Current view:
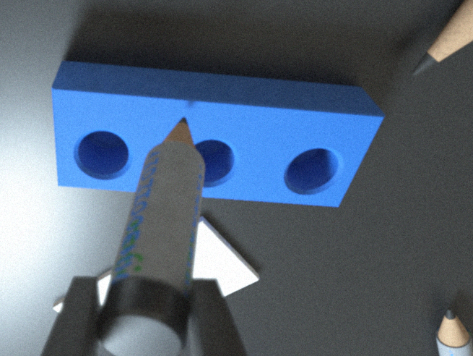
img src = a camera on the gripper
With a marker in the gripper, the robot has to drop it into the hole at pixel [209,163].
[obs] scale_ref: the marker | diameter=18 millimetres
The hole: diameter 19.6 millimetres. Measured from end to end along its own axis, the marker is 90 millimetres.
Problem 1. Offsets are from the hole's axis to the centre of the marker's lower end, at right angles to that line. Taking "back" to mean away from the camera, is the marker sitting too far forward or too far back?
too far forward

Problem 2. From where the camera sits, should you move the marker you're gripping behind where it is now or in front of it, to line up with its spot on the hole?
Behind

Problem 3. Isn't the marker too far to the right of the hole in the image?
No

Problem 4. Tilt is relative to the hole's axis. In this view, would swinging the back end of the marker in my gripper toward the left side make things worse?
Yes
